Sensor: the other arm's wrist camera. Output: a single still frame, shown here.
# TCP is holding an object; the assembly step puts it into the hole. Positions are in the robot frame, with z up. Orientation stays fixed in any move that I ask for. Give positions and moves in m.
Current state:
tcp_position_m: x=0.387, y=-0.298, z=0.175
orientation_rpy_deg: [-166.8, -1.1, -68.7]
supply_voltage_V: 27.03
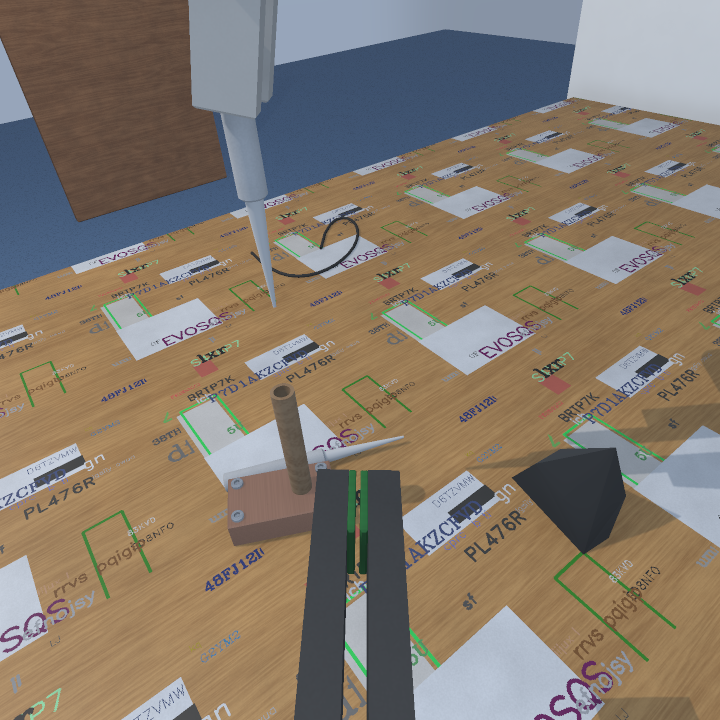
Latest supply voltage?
27.03 V
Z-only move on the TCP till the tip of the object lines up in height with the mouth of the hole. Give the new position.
x=0.387, y=-0.298, z=0.136
